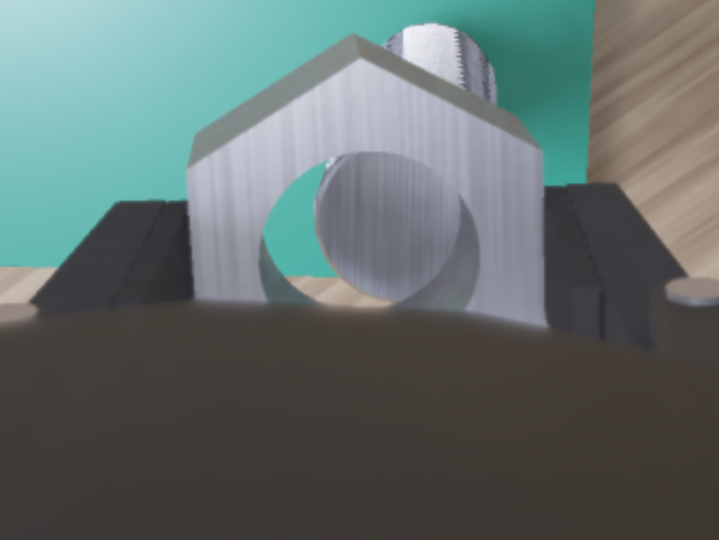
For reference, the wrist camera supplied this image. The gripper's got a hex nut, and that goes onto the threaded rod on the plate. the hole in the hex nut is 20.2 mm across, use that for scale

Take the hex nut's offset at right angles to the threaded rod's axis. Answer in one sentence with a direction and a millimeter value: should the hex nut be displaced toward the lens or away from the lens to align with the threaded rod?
It should be displaced 3.7 mm away from the lens.

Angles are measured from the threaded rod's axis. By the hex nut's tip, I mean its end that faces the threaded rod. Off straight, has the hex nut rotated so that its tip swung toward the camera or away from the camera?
Away from the camera

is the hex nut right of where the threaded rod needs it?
no

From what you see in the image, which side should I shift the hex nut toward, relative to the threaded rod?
The right

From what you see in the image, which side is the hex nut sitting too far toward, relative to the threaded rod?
The left

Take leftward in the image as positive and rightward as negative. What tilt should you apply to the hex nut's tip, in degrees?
-7°

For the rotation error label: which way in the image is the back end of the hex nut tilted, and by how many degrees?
Right, 7°
